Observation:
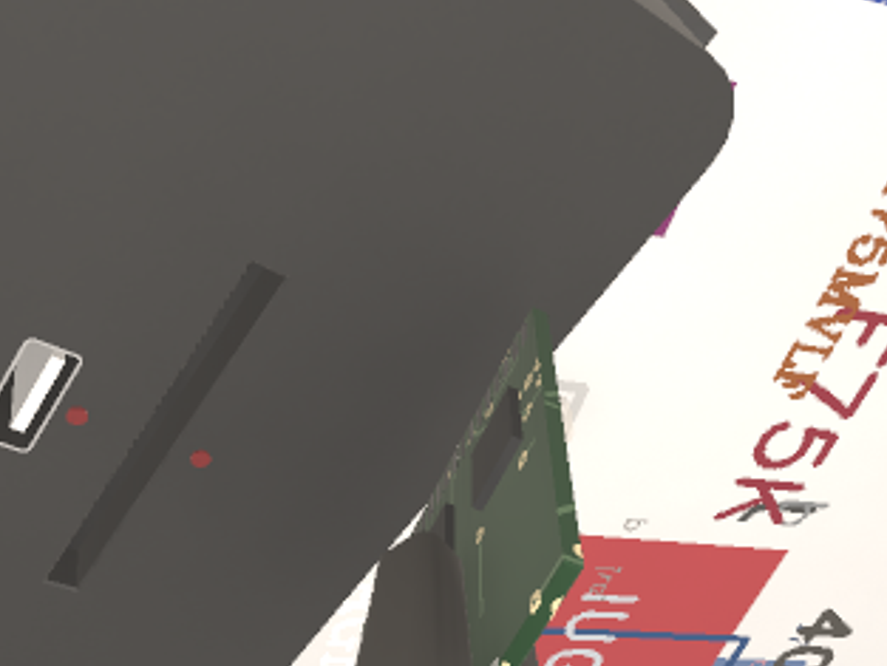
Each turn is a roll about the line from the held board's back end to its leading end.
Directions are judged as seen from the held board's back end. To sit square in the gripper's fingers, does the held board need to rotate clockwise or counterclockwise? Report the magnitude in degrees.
clockwise, 28°
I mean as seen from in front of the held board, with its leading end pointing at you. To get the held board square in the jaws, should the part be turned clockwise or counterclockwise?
counterclockwise
